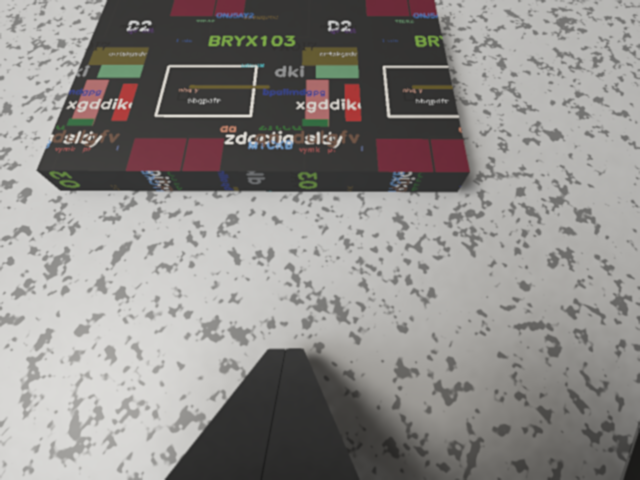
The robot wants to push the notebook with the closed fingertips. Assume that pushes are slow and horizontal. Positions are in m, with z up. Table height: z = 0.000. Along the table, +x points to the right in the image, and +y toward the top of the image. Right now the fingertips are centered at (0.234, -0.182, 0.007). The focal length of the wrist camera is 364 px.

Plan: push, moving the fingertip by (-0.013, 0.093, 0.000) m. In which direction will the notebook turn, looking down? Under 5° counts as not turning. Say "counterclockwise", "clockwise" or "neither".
neither
